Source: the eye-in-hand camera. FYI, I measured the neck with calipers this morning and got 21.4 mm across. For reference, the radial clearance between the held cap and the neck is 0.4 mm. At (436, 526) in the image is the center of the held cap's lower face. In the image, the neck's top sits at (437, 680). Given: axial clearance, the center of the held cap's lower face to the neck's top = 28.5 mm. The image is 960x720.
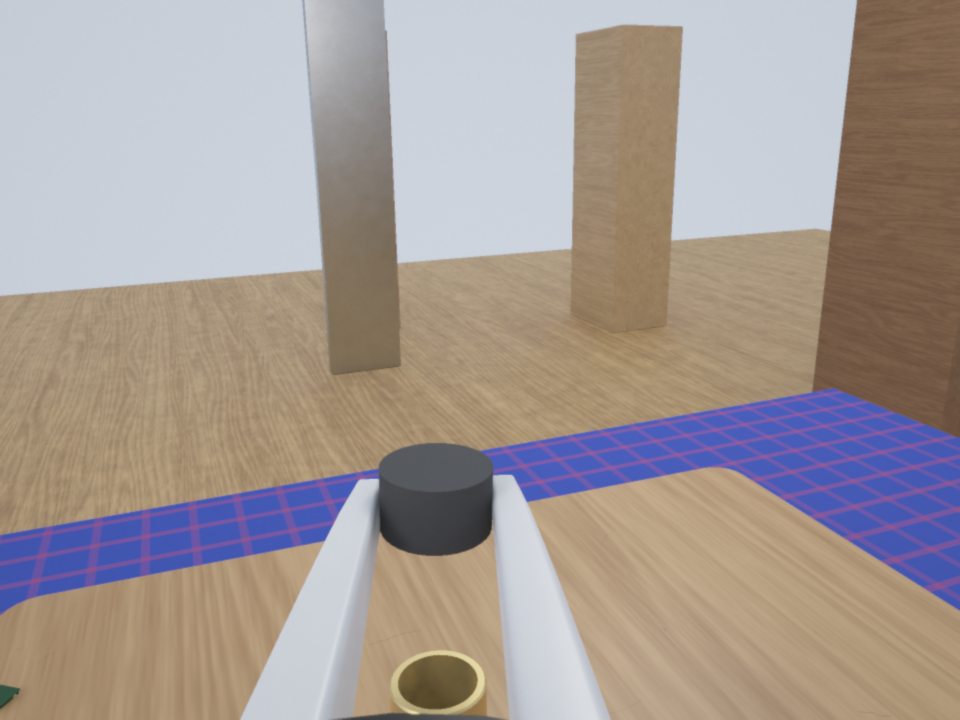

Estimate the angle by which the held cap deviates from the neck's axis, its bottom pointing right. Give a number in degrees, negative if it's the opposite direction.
-2

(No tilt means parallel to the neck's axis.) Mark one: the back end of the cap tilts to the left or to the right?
right

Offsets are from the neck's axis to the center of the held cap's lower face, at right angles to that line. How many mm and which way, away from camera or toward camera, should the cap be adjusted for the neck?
17 mm toward the camera.

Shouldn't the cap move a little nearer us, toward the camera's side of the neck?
Yes
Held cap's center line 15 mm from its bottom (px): (436, 467)
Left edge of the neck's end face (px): (390, 683)
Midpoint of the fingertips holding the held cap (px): (436, 492)
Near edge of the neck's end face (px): (439, 714)
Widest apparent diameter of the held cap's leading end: 112 px
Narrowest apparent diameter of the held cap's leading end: 56 px
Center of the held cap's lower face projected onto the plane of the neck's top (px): (439, 633)
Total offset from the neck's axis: 17 mm
